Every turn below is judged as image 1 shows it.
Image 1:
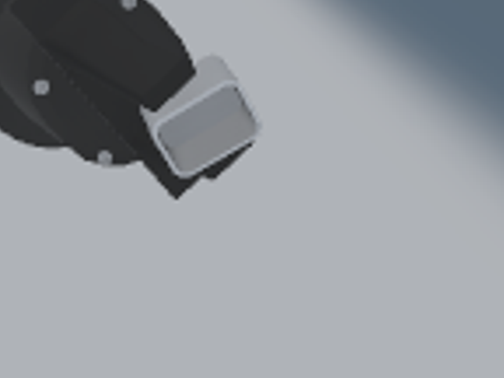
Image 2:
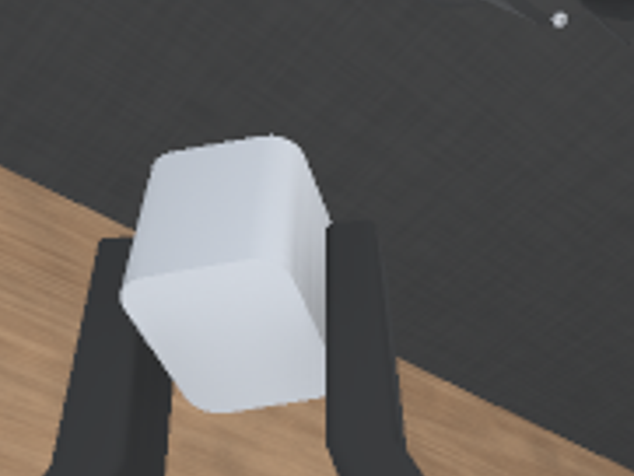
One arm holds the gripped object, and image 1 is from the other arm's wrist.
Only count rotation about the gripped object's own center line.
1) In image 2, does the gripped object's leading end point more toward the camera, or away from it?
away
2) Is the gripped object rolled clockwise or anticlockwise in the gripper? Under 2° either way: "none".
clockwise
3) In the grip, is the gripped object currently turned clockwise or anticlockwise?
clockwise
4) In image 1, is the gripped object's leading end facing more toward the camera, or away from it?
toward
